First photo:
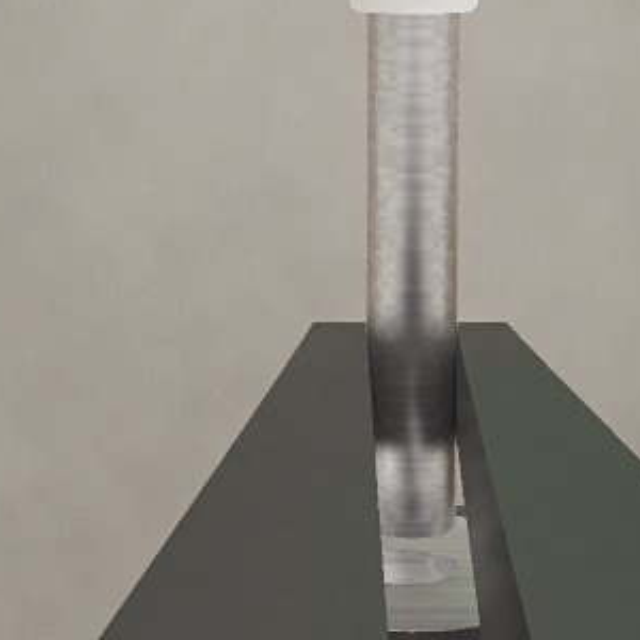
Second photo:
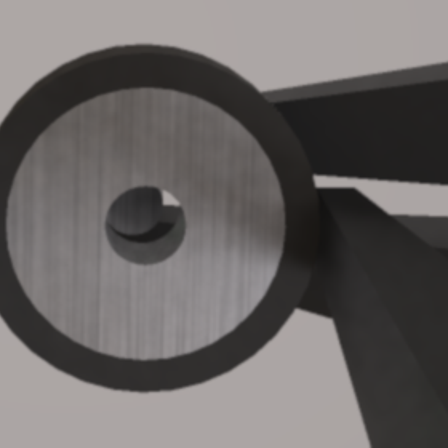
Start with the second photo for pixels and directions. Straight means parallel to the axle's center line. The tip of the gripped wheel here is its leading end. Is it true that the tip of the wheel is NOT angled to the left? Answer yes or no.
no
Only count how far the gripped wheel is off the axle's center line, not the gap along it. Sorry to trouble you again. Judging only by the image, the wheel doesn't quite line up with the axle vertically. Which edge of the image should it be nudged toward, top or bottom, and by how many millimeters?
Bottom, 1 mm
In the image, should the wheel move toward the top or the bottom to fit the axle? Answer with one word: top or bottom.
bottom
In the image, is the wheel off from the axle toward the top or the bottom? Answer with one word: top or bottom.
top
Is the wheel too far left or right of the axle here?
right
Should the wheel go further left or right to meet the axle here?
left
